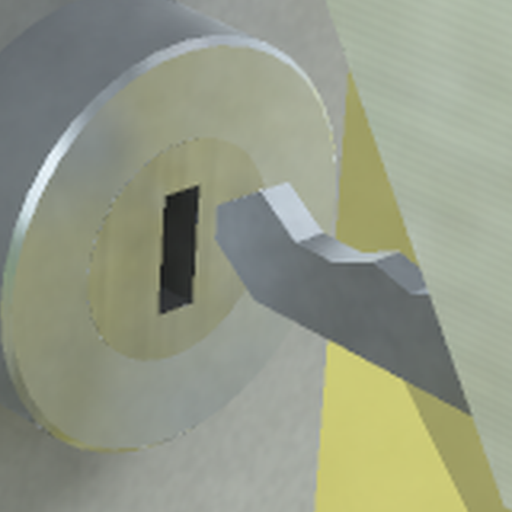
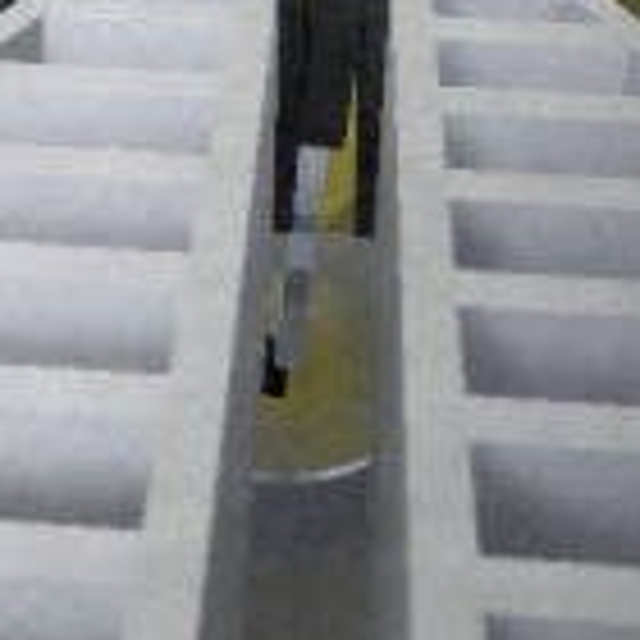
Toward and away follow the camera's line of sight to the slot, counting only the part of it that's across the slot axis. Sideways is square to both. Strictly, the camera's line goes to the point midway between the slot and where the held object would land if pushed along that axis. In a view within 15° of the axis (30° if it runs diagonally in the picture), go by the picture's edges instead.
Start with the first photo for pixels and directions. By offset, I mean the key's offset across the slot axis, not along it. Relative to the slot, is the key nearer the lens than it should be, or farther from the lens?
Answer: Nearer

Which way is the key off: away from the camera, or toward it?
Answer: toward

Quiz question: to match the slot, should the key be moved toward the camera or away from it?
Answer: Away from it

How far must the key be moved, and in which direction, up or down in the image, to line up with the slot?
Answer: 2.6 mm down

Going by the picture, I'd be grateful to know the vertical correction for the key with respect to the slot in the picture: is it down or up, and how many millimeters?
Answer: Down, 2.6 mm
